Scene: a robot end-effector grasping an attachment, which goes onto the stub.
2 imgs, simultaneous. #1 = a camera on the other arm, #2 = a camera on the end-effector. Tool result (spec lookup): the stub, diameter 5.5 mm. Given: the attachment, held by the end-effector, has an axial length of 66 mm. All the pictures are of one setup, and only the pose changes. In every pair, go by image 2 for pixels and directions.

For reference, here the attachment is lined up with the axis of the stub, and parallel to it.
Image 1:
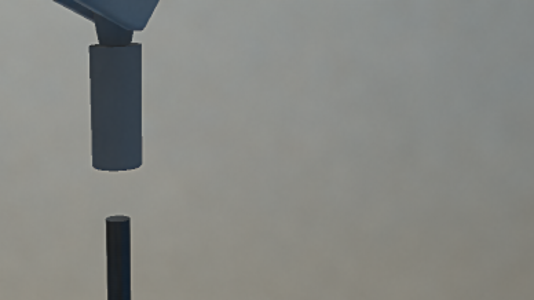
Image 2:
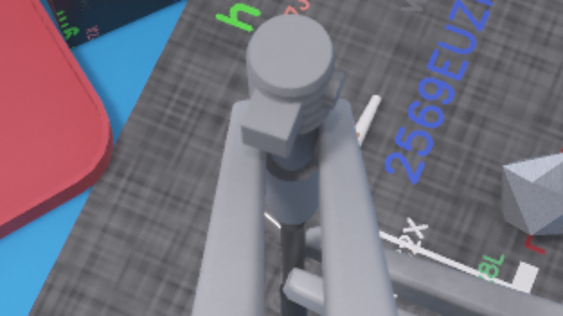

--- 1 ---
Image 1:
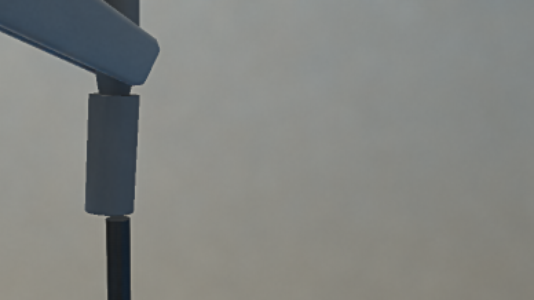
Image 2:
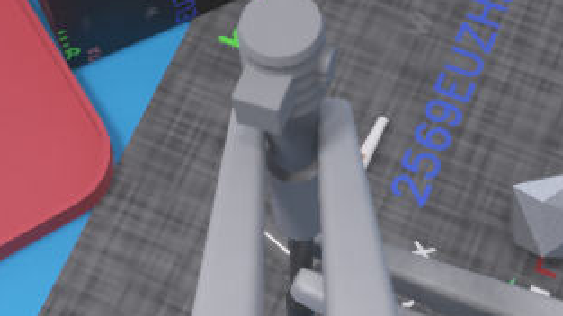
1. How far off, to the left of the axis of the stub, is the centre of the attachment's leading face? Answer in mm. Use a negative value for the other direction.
0
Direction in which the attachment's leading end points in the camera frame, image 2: [0.12, 0.44, 0.89]

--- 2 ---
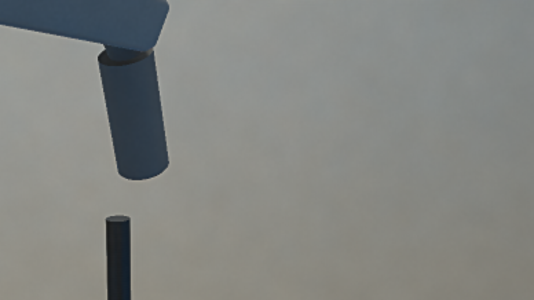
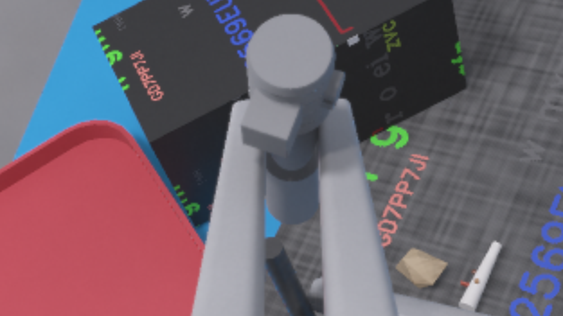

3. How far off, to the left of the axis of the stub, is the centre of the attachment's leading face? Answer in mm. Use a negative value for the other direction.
-8
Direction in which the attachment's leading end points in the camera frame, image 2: [0.08, 0.32, 0.94]

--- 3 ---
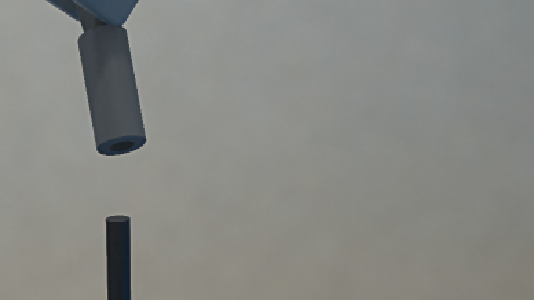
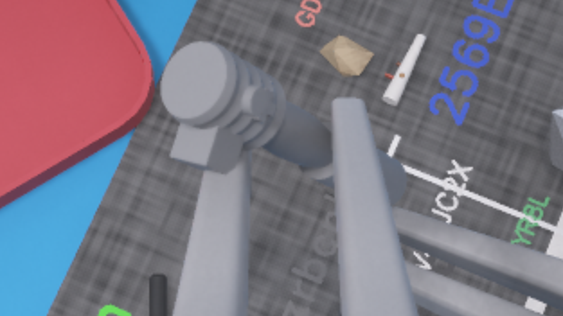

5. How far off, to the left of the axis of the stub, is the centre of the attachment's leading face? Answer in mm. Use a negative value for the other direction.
0
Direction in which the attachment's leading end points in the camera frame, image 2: [0.56, 0.21, 0.80]
